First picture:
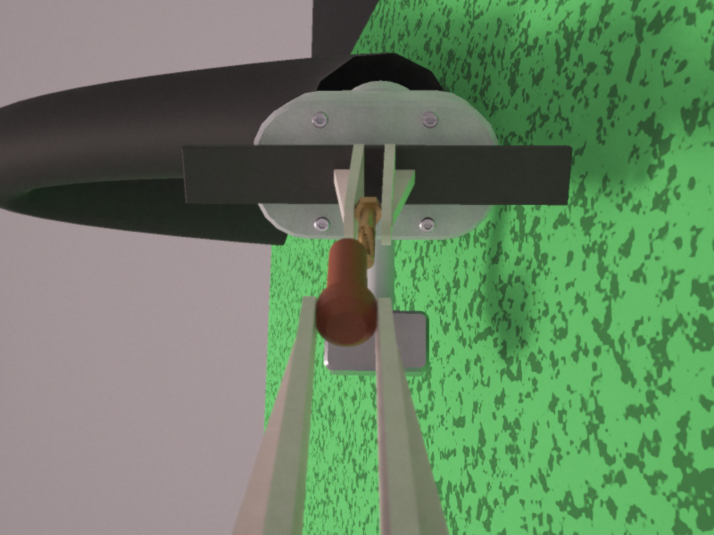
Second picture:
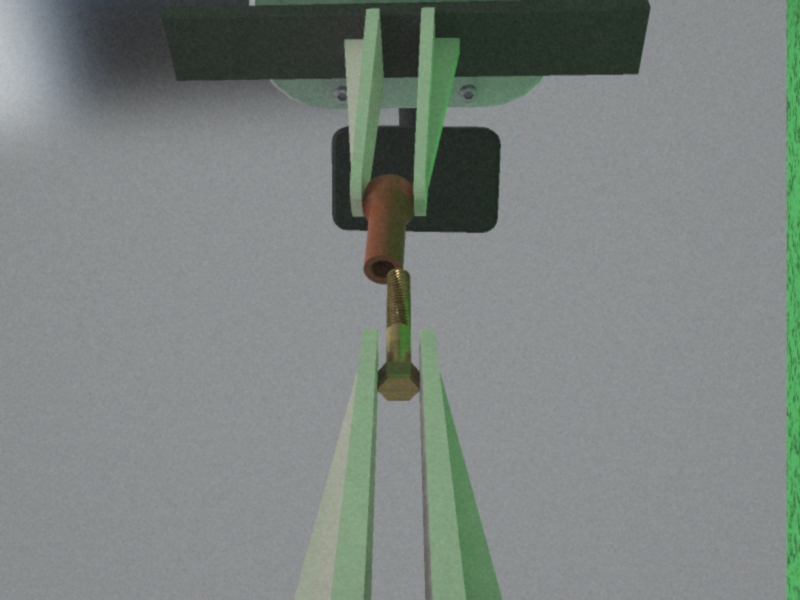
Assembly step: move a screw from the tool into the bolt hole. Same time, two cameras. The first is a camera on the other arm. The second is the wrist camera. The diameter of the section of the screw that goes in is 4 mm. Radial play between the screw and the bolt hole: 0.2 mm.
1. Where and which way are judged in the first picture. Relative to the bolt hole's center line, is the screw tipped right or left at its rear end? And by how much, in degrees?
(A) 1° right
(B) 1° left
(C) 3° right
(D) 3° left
C
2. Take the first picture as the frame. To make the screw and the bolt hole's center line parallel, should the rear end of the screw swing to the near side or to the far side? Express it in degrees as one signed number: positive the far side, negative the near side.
1
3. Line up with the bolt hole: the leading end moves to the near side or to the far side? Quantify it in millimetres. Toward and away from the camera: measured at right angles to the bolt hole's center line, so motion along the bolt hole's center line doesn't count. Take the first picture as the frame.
7.1 mm to the near side
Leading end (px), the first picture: [364, 262]
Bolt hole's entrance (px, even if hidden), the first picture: [347, 254]
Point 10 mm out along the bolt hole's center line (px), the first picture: [348, 229]
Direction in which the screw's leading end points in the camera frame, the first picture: [-0.04, 0.54, -0.84]
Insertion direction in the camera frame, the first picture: [0.00, 0.52, -0.86]
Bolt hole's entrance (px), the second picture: [383, 270]
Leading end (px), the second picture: [398, 276]
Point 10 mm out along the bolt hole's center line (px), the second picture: [379, 309]
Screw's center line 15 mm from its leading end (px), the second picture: [398, 344]
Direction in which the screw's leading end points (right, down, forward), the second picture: [0.00, -0.72, 0.69]
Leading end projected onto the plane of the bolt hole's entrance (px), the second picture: [401, 240]
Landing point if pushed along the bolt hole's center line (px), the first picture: [365, 285]
